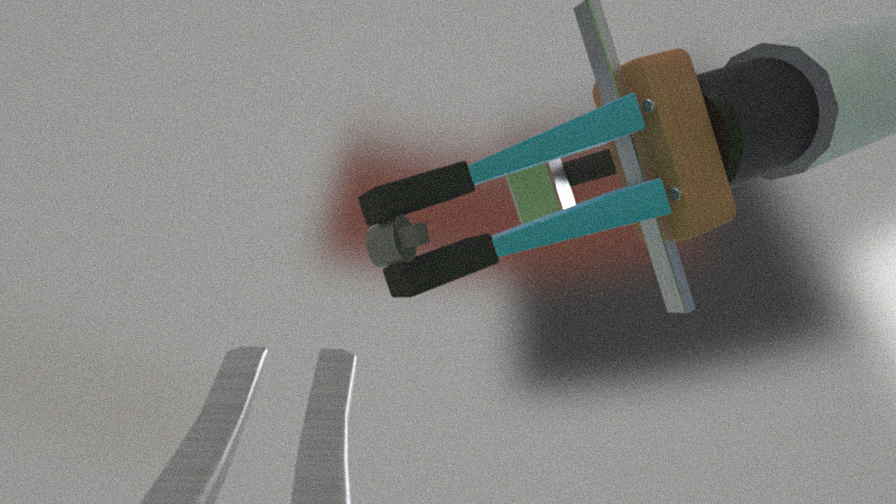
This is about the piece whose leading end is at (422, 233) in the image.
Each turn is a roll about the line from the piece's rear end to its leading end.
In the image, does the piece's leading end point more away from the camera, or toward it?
toward

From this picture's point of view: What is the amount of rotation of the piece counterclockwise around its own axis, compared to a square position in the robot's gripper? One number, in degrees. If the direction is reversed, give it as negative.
-7

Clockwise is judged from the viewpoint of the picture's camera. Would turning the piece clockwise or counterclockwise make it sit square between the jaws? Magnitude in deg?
counterclockwise, 7°
